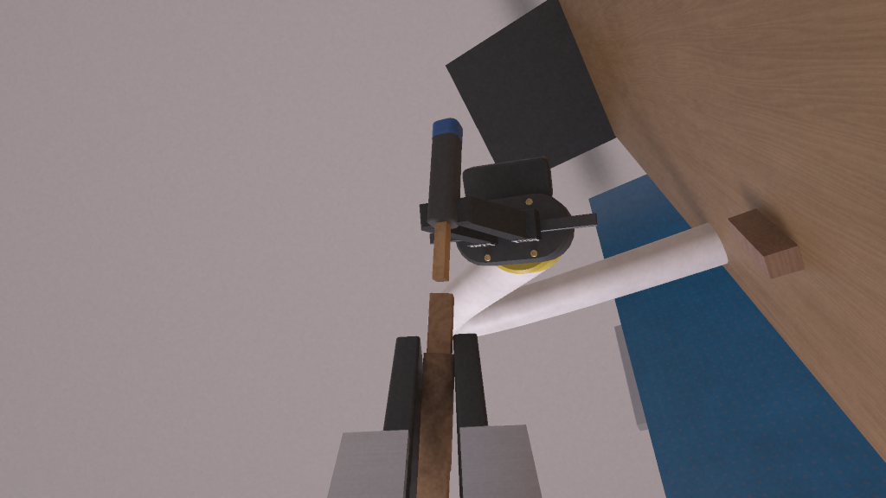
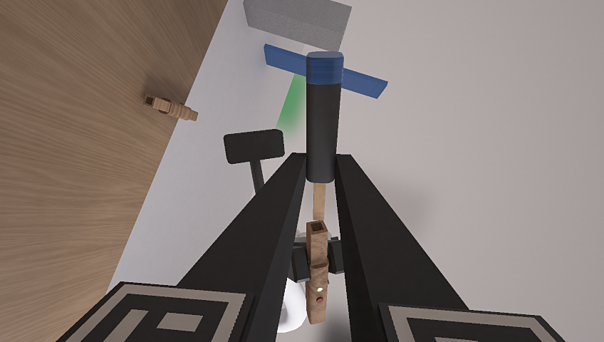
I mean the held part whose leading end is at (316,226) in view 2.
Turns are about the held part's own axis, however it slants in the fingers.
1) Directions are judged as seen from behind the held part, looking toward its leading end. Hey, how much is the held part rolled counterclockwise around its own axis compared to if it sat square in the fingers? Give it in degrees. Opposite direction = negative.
3
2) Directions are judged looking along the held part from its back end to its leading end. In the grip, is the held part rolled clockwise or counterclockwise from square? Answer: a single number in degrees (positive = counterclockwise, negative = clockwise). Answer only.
3
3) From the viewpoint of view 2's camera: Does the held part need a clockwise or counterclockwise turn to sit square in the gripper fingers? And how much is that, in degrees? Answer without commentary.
3° counterclockwise
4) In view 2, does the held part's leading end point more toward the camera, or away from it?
Toward
